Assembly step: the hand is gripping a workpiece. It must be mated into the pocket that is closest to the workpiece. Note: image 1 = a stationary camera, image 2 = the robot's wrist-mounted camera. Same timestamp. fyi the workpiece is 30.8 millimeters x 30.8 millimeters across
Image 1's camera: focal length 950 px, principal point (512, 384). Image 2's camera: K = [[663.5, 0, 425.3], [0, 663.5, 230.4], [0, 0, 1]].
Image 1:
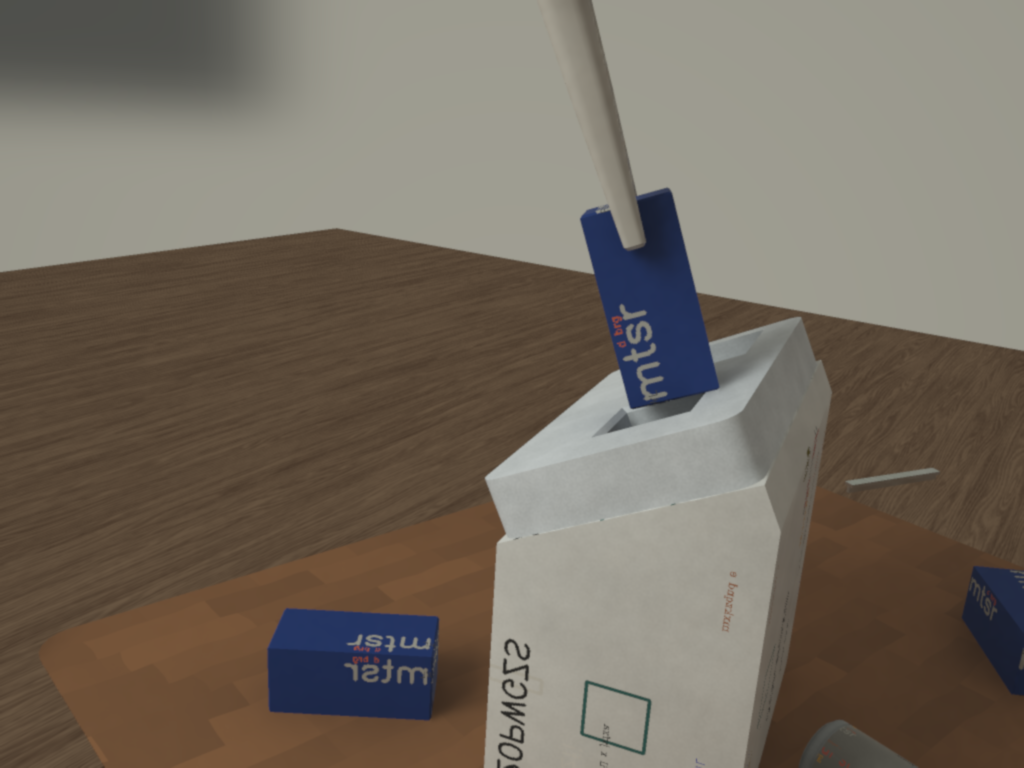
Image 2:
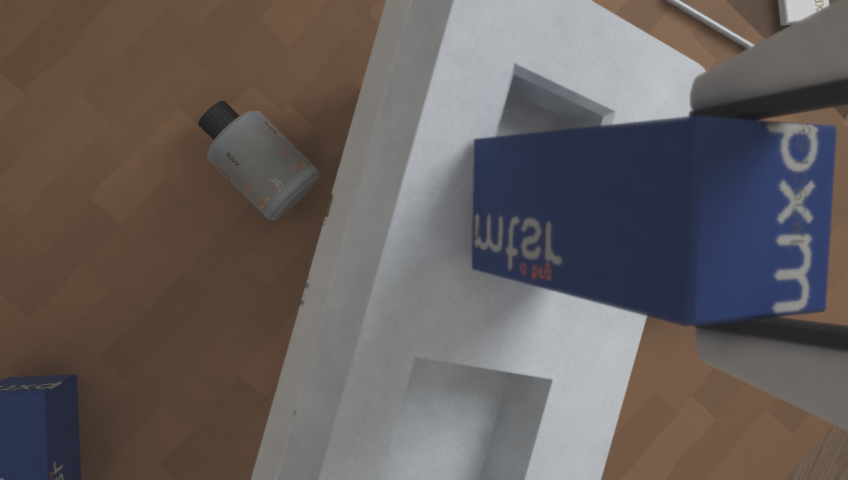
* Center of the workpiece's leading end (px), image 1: (673, 388)
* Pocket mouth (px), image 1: (653, 409)
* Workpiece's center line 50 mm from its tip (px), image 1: (639, 252)
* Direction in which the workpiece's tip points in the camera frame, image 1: [0.27, 0.94, 0.20]
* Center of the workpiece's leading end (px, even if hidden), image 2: (526, 204)
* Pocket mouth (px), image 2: (548, 156)
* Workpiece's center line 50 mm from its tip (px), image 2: (679, 215)
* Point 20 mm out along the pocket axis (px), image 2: (605, 160)
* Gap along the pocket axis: 2.4 mm
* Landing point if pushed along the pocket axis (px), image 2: (520, 203)
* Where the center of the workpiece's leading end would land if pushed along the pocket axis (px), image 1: (675, 395)
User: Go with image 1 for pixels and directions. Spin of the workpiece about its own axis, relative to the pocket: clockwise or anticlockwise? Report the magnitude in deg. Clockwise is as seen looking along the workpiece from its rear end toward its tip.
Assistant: Anticlockwise, 15°
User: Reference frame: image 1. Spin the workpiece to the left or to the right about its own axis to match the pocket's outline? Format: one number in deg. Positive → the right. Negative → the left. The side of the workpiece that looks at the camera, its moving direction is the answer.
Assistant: -15
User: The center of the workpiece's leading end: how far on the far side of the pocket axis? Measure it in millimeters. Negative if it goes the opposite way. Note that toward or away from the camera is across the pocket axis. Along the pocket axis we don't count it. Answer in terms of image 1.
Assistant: 11.3
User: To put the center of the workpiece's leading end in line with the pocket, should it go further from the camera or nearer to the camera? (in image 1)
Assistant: Nearer
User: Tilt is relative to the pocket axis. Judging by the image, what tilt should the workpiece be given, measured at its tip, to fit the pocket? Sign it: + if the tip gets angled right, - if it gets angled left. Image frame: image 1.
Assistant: 5°
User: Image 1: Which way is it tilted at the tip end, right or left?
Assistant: left
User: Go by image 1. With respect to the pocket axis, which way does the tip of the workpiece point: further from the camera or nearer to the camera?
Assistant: Further
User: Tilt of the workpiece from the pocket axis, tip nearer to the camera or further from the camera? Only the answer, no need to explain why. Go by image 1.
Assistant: Further
